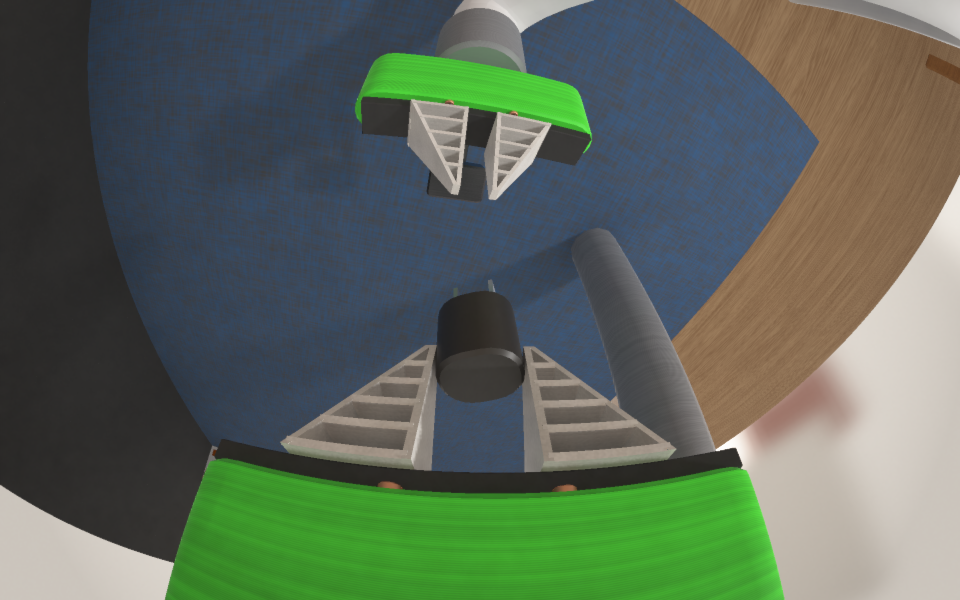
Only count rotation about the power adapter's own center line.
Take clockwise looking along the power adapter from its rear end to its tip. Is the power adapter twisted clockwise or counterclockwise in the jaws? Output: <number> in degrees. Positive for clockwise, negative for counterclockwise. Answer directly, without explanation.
-14
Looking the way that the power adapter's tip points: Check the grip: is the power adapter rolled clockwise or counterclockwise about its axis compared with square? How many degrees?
14° counterclockwise
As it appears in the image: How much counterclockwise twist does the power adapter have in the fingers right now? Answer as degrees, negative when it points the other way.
14
